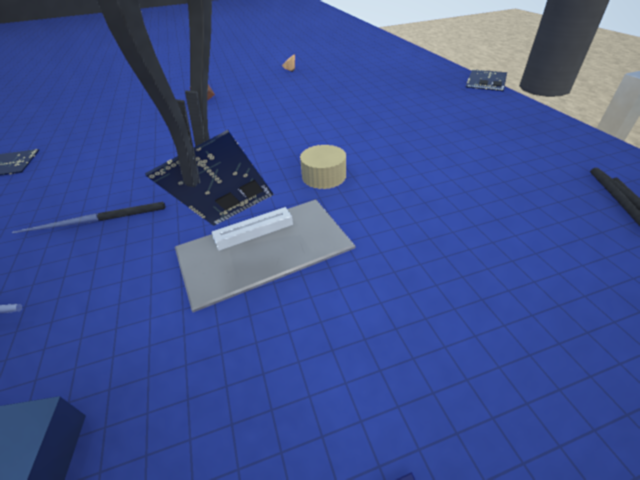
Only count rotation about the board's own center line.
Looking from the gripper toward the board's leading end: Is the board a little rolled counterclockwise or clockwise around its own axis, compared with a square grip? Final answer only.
Counterclockwise
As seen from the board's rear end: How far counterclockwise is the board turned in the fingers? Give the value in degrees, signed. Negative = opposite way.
+30
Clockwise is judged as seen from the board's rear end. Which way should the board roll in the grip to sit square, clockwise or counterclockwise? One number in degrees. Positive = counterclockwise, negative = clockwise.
-30
